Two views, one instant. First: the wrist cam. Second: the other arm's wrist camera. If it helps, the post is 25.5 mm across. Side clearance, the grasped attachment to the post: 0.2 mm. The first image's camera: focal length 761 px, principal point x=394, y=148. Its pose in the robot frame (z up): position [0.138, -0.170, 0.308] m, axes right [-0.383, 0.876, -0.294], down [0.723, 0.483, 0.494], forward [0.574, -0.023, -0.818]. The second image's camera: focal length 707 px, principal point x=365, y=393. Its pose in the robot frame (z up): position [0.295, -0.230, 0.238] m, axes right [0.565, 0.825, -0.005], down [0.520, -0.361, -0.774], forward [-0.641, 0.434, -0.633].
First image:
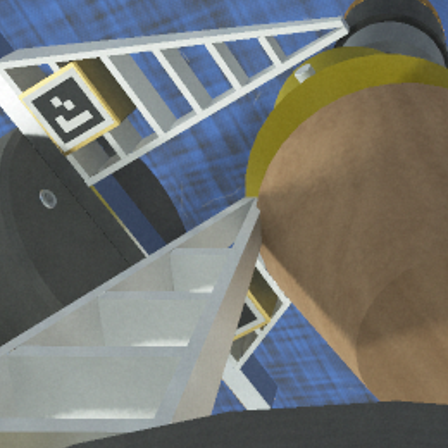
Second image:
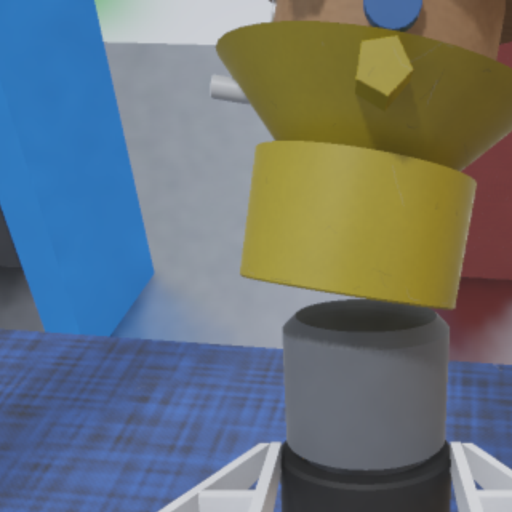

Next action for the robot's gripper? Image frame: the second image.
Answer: Swing the grasped attachment's tail end 9° to the left and 10° nearer to the camera, pivoting on its leading end. Shift the grasped attachment 2.7 mm to the right and 7.3 mm further from the camera. Then slide it straight on.
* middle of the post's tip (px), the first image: x=388, y=105
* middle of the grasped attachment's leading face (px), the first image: x=349, y=120
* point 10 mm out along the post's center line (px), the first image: x=388, y=121
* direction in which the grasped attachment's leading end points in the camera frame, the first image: [-0.23, -0.39, 0.89]
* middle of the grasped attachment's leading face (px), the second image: x=347, y=292
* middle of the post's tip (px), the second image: x=365, y=314
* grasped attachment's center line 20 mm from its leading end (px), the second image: x=369, y=144
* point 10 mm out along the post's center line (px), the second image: x=365, y=247
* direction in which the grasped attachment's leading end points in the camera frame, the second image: [-0.16, 0.97, 0.16]
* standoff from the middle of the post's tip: 4.8 mm
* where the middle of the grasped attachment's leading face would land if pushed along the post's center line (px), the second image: x=347, y=326
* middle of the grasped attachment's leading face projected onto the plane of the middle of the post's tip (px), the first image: x=351, y=112
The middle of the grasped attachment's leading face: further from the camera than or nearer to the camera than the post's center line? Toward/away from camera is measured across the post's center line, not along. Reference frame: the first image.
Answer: further
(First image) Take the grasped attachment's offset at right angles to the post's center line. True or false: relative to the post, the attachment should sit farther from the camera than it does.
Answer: False
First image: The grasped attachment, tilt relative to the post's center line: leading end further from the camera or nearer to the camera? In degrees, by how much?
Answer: nearer, 1°
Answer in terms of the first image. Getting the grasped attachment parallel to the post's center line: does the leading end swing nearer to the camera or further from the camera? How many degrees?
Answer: further, 1°
